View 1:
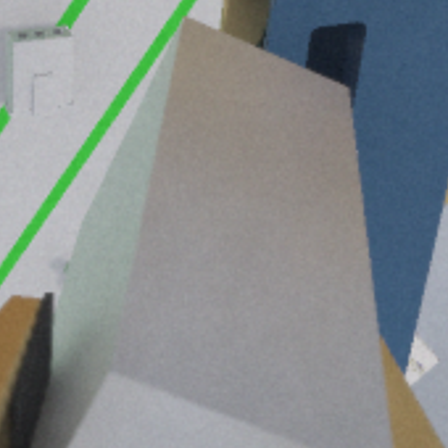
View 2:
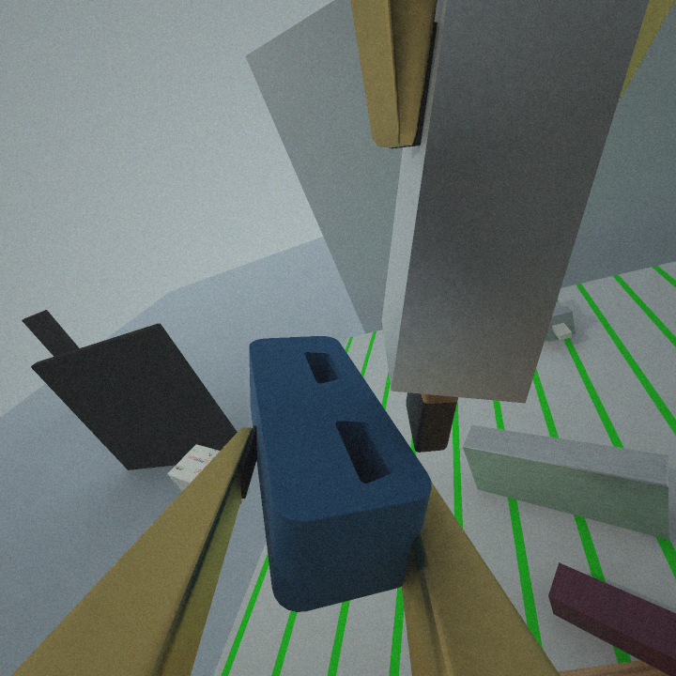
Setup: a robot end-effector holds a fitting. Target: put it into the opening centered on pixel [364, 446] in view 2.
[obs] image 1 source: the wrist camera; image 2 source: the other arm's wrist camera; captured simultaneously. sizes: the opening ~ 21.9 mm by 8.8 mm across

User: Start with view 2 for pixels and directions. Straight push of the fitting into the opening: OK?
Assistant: No. Twist the fitting 19° counterclockwise, as seen from its tail end. Move the fitting 13.7 mm left and 12.4 mm towards the camera. Then guide it straight in.
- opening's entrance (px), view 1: (330, 80)
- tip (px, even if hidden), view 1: (217, 90)
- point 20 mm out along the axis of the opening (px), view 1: (336, 143)
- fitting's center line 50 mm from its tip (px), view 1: (195, 283)
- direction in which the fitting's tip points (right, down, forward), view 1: [0.03, -0.43, 0.90]
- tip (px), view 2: (424, 427)
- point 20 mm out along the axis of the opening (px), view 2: (373, 371)
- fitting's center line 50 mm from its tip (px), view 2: (463, 227)
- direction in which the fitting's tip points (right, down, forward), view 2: [-0.07, 0.92, 0.38]
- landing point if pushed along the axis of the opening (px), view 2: (424, 427)
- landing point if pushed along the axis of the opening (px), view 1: (218, 90)
